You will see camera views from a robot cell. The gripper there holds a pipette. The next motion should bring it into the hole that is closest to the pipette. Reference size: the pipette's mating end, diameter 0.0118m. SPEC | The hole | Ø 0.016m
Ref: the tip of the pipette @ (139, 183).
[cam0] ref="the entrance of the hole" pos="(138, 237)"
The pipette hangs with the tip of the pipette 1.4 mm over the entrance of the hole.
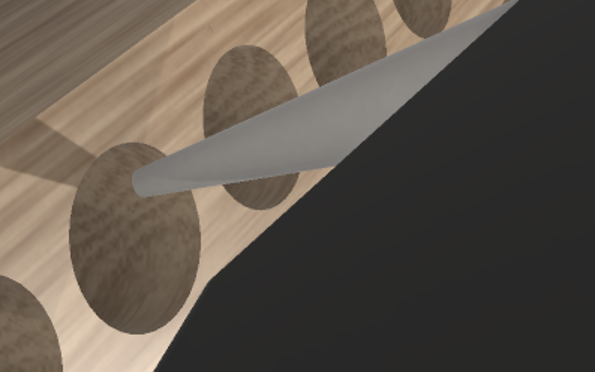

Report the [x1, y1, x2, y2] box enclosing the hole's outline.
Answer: [69, 142, 200, 334]
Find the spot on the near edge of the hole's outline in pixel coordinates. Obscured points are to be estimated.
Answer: (69, 248)
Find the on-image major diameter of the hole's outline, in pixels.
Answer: 192
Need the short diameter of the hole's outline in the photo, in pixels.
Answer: 131
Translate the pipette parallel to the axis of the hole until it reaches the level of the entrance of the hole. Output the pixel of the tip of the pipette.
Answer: (126, 185)
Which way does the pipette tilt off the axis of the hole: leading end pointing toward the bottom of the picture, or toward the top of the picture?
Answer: down
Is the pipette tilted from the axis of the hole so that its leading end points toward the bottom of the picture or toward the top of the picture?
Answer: down
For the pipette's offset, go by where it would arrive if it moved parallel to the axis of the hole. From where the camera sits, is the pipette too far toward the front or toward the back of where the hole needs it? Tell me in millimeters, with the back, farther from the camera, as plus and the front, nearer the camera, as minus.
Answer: -1.0 mm
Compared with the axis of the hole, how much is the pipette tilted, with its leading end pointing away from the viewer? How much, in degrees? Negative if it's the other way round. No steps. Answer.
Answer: -10
